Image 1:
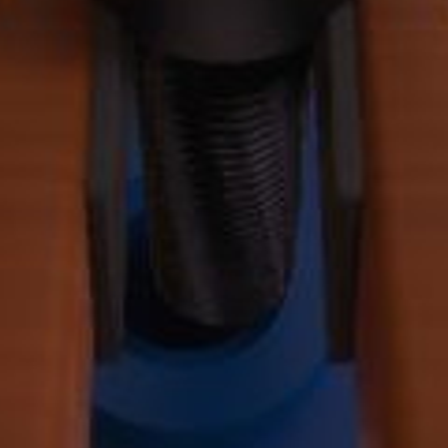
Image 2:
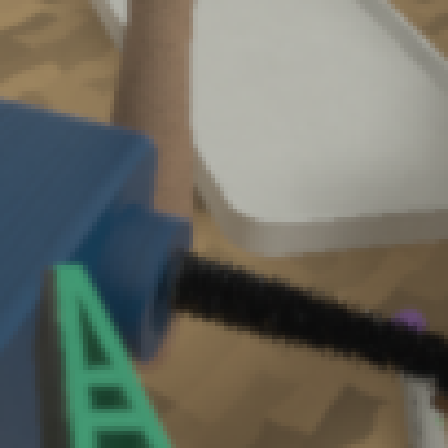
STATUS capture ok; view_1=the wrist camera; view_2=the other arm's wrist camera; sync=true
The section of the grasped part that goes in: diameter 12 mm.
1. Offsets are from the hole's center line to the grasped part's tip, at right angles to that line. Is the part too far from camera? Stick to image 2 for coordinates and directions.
No
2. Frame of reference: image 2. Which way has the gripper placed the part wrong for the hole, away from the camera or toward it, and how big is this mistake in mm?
Toward the camera, 2.0 mm.
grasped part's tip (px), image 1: (223, 259)
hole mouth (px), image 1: (185, 264)
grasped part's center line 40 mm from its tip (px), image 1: (223, 72)
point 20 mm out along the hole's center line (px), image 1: (182, 180)
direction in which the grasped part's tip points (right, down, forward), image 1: [0.00, 0.48, 0.88]
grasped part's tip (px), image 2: (178, 280)
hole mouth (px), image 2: (167, 292)
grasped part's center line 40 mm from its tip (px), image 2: (398, 347)
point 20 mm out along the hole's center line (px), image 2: (274, 324)
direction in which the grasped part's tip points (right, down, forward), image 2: [-0.91, -0.29, 0.30]
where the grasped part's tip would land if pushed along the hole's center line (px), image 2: (169, 277)
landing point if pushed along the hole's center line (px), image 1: (223, 265)
